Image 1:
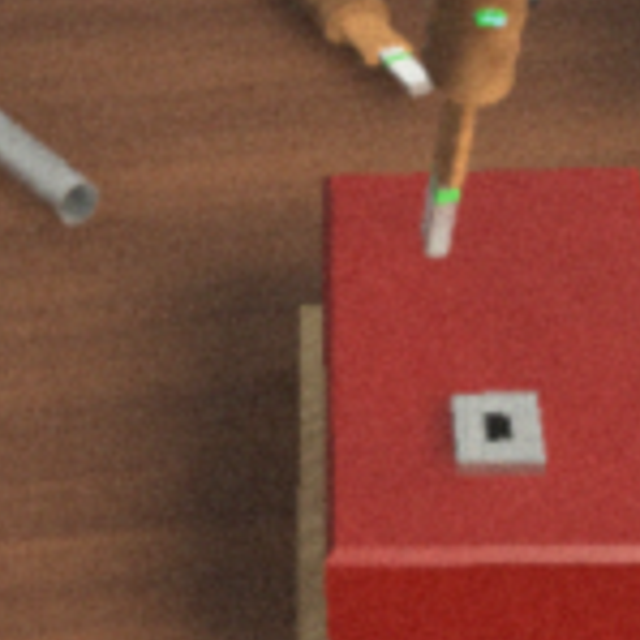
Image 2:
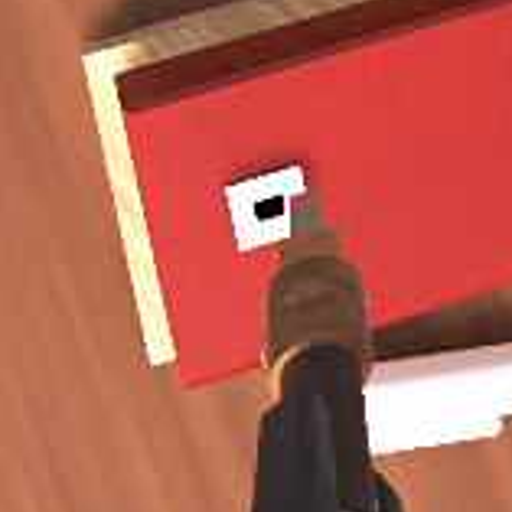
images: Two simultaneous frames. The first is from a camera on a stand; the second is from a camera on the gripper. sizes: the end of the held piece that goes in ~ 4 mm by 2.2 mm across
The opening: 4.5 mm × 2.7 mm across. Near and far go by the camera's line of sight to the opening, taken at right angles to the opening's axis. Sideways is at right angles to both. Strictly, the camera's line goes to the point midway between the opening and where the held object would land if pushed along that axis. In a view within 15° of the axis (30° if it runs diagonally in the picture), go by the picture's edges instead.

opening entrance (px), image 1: [497, 426]
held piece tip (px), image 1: [434, 242]
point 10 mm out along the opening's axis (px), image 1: [498, 346]
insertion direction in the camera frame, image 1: [0.09, 0.85, 0.51]
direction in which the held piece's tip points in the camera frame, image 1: [-0.03, 0.75, 0.66]
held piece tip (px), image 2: [306, 199]
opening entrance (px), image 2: [270, 208]
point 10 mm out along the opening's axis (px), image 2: [281, 230]
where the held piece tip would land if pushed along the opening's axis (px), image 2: [280, 157]
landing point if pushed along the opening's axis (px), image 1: [436, 408]
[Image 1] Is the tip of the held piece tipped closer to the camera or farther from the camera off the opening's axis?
farther
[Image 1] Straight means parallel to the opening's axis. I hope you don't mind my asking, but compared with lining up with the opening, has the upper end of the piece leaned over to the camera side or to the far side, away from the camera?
Camera side
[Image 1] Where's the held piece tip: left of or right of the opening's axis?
left
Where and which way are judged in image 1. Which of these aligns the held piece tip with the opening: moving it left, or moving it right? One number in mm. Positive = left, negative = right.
-5.9
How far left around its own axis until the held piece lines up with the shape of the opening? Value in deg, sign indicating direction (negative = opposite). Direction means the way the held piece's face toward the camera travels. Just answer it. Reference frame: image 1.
3
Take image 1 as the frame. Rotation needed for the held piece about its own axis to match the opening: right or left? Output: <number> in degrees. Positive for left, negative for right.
3
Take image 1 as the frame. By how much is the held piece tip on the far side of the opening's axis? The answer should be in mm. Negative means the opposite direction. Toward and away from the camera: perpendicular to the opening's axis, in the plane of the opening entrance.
2.5
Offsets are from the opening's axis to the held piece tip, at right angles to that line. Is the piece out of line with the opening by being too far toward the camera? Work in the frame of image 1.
No
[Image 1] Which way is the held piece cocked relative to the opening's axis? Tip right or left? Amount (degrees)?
left, 8 degrees
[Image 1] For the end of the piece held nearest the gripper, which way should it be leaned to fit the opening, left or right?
left
